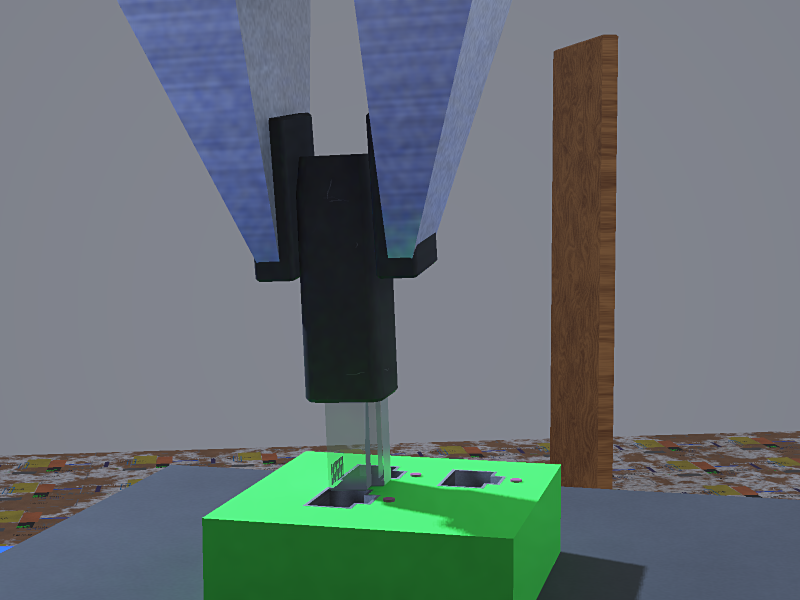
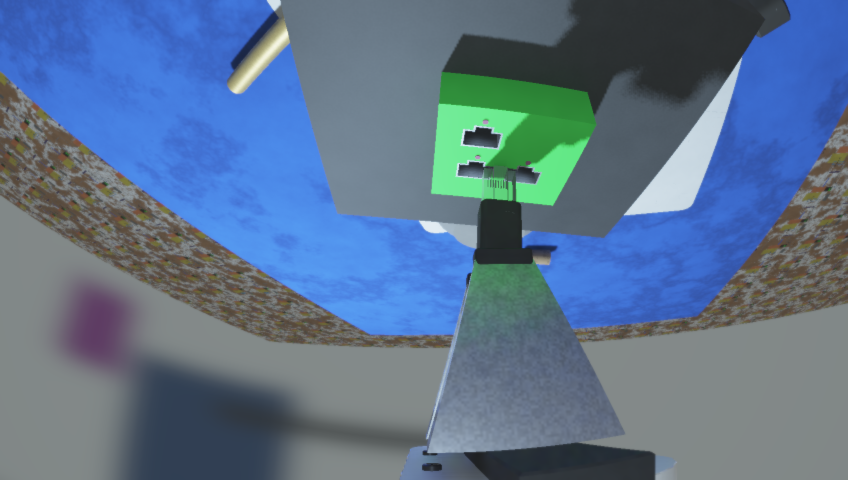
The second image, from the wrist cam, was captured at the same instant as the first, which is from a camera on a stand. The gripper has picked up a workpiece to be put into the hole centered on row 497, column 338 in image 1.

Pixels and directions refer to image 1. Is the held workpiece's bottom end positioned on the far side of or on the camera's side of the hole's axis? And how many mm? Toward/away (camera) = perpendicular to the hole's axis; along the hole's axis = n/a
8.9 mm to the far side
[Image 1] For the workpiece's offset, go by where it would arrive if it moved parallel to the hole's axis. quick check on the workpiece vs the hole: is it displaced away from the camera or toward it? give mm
away from the camera, 8.9 mm
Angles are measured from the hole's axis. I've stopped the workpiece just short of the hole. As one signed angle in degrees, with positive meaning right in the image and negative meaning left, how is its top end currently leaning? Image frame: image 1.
-2°
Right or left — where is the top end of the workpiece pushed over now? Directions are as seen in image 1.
It is pushed over to the left.
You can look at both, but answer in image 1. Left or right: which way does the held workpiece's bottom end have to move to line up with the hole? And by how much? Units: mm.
3.0 mm left
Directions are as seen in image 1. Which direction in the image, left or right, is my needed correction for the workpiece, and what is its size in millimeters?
Left, 3.0 mm
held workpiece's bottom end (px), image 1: (356, 483)
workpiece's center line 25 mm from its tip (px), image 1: (350, 337)
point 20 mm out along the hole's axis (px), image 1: (337, 377)
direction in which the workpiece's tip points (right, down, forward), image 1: [0.04, 1.00, 0.09]
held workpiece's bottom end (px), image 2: (498, 174)
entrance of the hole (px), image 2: (522, 176)
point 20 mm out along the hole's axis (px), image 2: (525, 222)
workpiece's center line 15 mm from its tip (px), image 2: (498, 208)
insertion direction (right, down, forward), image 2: [0.08, -0.88, 0.46]
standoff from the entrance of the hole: 0.3 mm
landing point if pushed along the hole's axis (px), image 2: (498, 173)
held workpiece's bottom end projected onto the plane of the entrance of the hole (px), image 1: (356, 485)
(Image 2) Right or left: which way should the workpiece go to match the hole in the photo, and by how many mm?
Right, 9.0 mm
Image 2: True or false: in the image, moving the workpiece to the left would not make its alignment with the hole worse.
False
